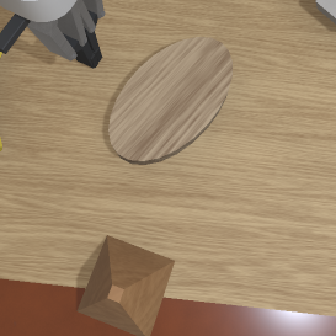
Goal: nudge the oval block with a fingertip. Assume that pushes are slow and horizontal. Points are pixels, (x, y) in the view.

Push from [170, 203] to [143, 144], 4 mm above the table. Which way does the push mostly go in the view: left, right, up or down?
up

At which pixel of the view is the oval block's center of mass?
[172, 98]

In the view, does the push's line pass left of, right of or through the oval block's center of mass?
Left of it

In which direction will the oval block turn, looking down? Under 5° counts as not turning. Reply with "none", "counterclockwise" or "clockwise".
clockwise
